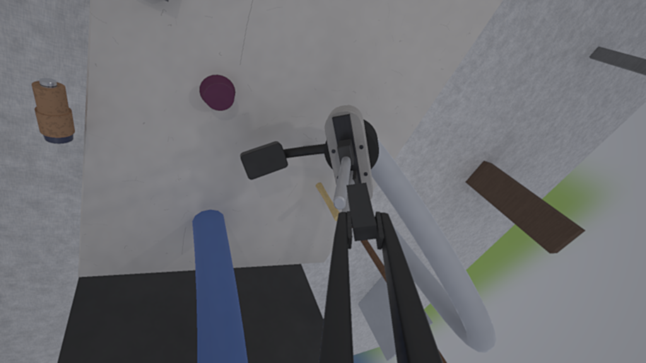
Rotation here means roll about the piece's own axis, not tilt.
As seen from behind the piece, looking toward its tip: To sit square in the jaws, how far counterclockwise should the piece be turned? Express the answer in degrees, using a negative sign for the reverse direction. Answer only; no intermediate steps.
-7
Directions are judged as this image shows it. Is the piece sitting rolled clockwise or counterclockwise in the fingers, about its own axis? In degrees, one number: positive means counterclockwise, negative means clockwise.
7
